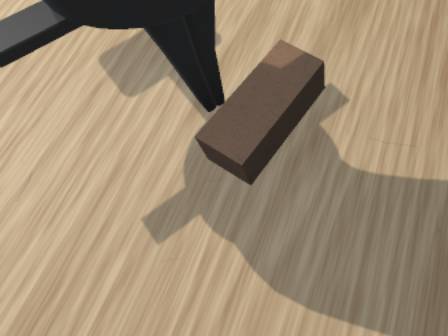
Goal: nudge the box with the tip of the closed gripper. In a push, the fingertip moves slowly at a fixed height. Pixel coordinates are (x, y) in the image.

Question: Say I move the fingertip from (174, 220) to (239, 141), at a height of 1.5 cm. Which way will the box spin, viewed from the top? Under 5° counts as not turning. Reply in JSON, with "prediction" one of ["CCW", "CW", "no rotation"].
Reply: {"prediction": "no rotation"}
